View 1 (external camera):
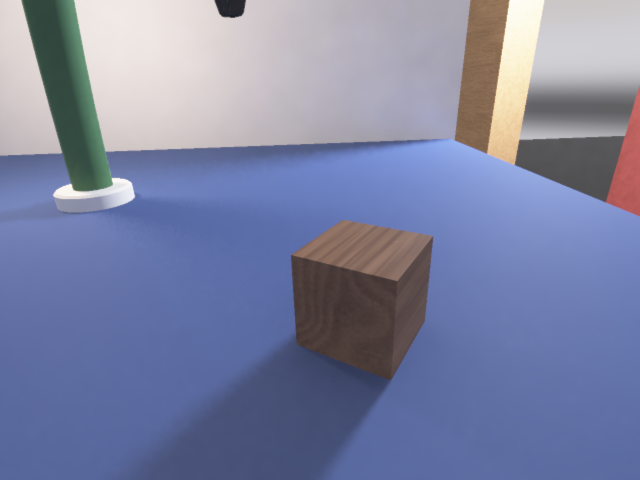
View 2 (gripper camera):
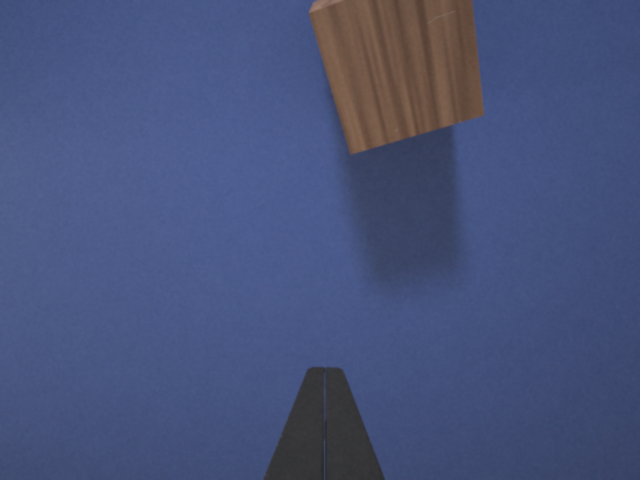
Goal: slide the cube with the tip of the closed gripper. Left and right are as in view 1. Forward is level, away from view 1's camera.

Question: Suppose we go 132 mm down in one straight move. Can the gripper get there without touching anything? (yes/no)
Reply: yes
